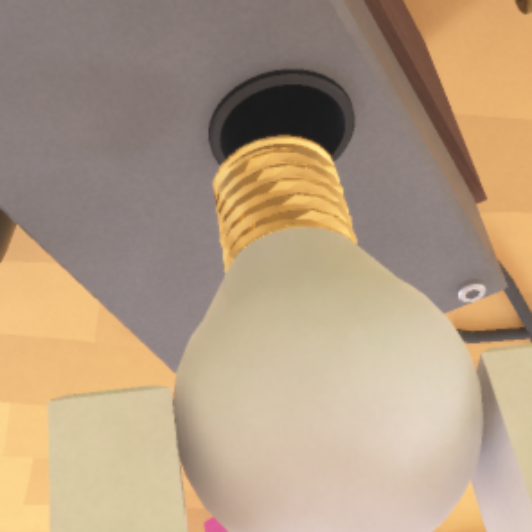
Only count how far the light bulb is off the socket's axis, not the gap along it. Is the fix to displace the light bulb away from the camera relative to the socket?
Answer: Yes
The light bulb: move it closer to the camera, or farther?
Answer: Farther
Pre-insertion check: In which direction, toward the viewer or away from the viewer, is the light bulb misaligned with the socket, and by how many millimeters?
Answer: Toward the viewer, 5.2 mm
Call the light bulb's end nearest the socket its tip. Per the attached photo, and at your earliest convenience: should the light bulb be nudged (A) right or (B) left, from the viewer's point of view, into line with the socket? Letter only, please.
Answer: A
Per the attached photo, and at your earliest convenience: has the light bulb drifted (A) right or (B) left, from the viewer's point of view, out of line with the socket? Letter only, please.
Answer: B
